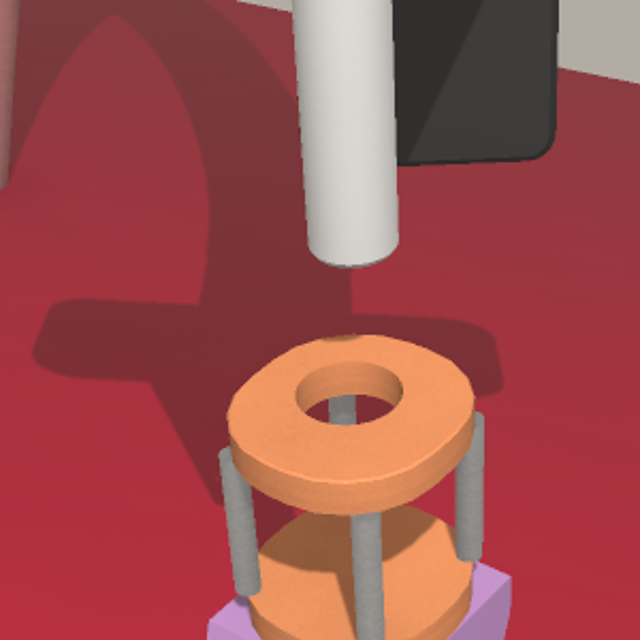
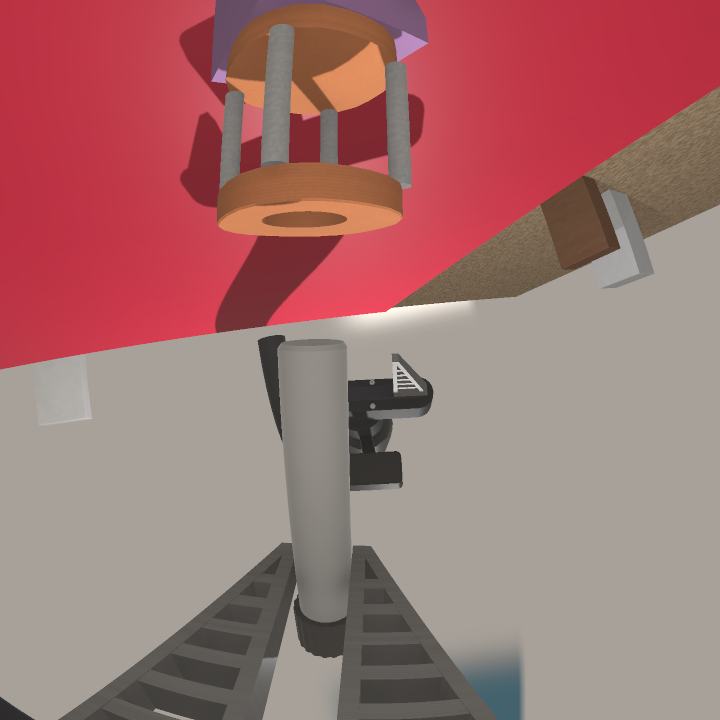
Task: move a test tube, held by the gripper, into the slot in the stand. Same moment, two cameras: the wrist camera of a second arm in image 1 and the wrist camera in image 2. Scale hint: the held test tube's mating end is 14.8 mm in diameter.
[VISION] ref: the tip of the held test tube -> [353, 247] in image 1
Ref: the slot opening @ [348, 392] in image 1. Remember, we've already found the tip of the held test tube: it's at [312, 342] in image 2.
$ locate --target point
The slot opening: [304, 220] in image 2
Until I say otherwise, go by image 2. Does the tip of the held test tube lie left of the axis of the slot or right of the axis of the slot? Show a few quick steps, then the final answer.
Tip at [312, 342], slot at [304, 220]
Gap along the axis ≈ 26.5 mm
Pushed straight in, it lands at [310, 216]
Its miss has a component of 6.0 px right
Scale that way ≈ 4.68 px/mm
Offset = 6.0 / 4.68 = 1.3 mm
=> right
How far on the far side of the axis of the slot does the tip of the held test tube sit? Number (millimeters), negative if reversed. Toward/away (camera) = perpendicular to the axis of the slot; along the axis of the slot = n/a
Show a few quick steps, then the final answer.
Image 2: tip at [312, 342], slot at [304, 220]
Image 1: tip at [353, 247], slot at [348, 392]
Let g be the gap along the axis, d the offset away from image 2's camera, and s the offset to the right in image 2
s ≈ 1.3 mm
In image 2 it looks 25.3 mm out along the axis: 0.98 g + 0.19 d = 25.3
In image 1 it looks 23.5 mm out along the axis: 0.81 g - 0.57 d - 0.12 s = 23.5
Solving: g = 26.5 mm, d = -3.8 mm
=> -3.8
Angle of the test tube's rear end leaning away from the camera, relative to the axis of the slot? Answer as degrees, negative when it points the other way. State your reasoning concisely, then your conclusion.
If it were straight, the test tube would be seen about 97° from end-on
It's seen about 96° from end-on
Its rear end leans 97 - 96 = 1° towards the camera, so its tip points away from the camera
=> -1
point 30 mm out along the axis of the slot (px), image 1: [340, 239]
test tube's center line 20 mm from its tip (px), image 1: [348, 133]
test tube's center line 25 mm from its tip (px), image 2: [316, 453]
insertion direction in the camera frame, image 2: [-0.01, -0.99, -0.17]
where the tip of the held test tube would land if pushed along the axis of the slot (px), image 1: [360, 380]
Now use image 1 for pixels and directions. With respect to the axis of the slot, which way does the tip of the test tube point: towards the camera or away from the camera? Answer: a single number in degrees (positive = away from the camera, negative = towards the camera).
-1
